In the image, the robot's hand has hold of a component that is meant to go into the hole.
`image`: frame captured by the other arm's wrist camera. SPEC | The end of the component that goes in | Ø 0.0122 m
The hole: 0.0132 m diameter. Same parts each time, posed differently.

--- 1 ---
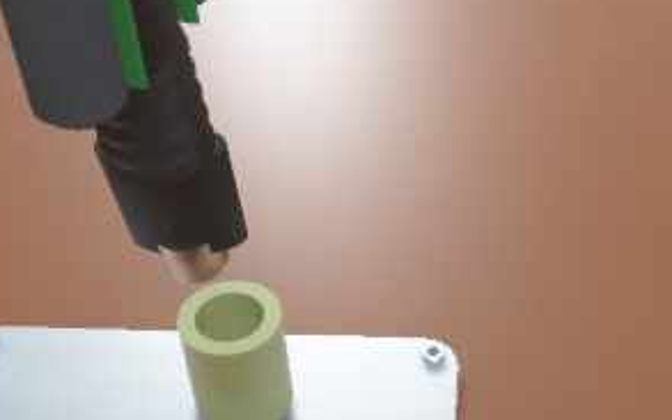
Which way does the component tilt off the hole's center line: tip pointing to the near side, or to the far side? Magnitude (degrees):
far side, 8 deg
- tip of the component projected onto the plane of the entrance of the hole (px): (208, 310)
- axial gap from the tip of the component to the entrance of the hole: 13.5 mm

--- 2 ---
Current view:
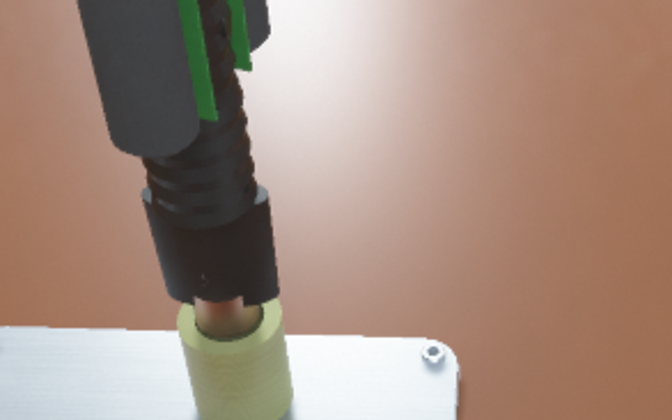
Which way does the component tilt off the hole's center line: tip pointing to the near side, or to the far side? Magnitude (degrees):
0 deg
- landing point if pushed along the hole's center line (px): (228, 316)
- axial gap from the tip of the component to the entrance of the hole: 0.2 mm

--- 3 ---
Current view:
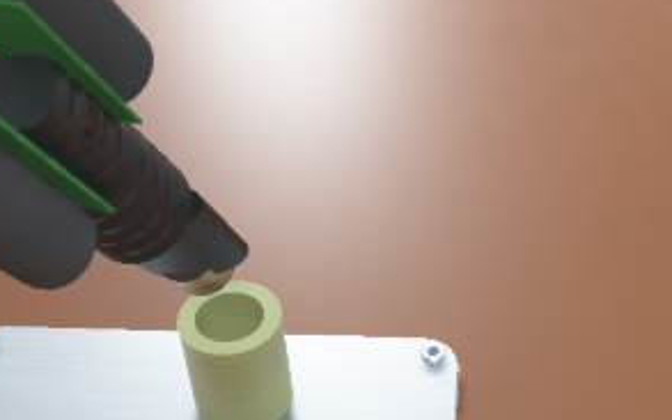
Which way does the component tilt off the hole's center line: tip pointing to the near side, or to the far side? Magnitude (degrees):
far side, 26 deg
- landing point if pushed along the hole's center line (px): (216, 320)
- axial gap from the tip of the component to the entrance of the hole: 14.2 mm

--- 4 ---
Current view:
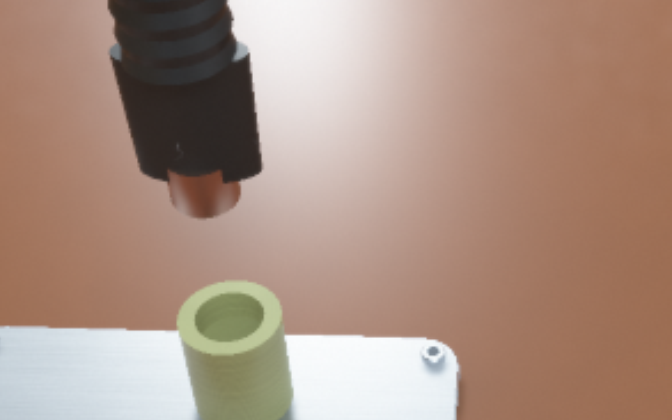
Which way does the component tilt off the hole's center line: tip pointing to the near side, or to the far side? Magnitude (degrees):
0 deg
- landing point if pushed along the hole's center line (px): (229, 316)
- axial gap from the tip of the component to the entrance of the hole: 29.4 mm

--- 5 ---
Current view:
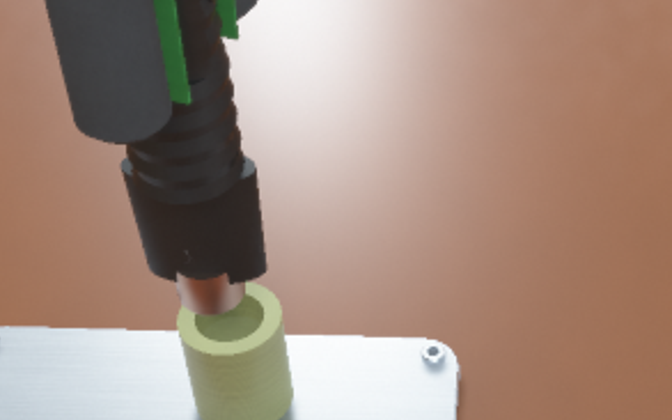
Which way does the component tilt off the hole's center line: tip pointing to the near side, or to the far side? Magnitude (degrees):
far side, 3 deg
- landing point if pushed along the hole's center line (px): (221, 338)
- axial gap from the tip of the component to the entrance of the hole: 12.0 mm
